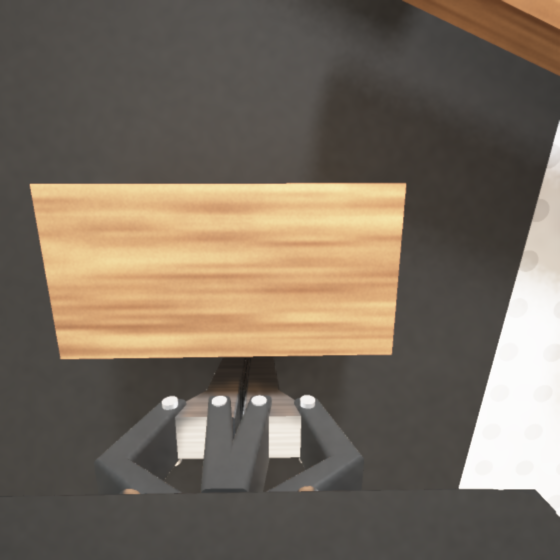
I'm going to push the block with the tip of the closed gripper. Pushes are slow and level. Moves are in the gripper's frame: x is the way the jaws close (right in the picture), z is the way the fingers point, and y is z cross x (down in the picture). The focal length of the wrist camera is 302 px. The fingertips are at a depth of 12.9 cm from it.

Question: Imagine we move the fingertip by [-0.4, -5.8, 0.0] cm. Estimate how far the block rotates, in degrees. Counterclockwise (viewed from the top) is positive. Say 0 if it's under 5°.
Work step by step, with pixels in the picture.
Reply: The push goes from [248, 373] to [236, 236].
In the picture, it goes mostly up.
The center of mass is at [234, 262]. Projected to the push's height, it's at [238, 256].
The push's line passes through the center of mass.
Pushing up, through the center of mass, slides it with almost no turn.
Answer: 0
